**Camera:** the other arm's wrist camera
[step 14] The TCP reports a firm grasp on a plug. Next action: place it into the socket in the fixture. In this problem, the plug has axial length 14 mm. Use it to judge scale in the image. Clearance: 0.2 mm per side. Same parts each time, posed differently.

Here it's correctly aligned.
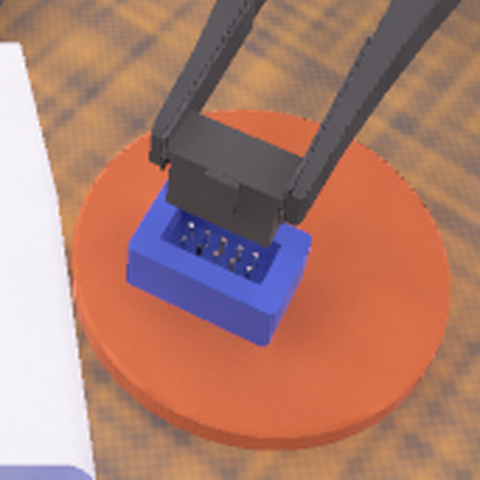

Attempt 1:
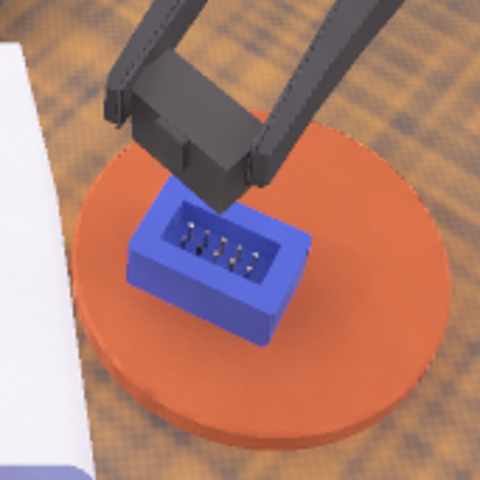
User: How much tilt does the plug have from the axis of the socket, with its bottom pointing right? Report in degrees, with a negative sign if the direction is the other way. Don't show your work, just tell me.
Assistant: 2

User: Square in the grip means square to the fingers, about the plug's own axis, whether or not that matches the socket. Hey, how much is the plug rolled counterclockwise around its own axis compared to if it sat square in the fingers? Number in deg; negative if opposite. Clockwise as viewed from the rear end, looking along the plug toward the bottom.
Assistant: -19

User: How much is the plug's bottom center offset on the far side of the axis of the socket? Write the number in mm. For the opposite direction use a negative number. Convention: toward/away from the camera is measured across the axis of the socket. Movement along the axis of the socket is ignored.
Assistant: -6.6

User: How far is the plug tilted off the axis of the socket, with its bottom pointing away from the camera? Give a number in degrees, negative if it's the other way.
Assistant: 6
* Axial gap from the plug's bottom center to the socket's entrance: 30.0 mm

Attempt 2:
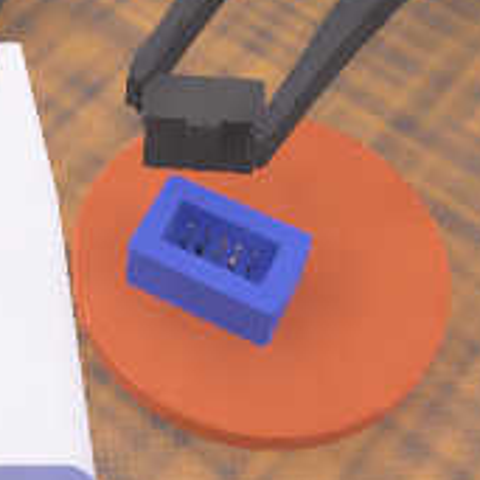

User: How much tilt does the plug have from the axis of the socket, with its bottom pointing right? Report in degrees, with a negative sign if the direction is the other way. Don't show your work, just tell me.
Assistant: 0

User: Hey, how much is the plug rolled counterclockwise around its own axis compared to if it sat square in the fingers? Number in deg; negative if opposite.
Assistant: 27

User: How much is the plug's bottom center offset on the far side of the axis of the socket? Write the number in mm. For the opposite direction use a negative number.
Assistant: 10.2

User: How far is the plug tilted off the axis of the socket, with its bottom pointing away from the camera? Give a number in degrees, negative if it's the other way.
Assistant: 0
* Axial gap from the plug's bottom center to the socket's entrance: 10.1 mm

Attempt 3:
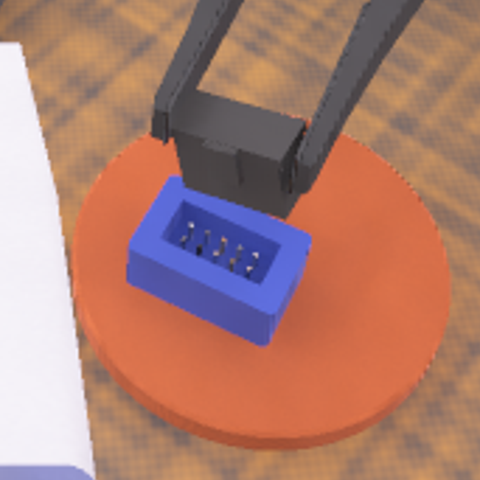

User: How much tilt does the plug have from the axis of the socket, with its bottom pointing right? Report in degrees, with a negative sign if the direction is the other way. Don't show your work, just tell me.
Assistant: 14

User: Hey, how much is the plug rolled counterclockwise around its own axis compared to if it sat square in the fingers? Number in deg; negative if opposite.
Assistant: -7

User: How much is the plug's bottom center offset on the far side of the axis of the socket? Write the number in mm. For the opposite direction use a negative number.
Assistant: 1.3

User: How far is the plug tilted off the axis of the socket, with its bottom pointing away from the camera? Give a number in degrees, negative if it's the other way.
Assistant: -5
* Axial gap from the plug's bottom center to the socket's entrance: 15.0 mm

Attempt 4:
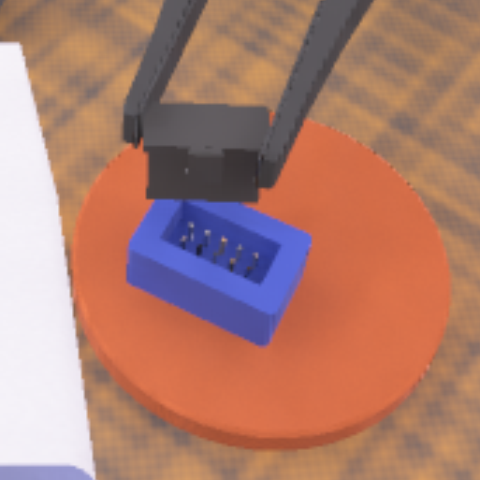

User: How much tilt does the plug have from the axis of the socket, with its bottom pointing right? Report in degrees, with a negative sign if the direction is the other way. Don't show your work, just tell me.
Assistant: 3

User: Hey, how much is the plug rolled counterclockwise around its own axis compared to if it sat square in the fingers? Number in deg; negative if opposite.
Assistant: 18

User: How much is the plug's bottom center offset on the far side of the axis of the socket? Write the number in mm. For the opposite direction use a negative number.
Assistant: 3.9

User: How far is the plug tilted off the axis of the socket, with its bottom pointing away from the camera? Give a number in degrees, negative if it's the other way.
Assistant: -2
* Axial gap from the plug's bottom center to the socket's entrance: 10.5 mm
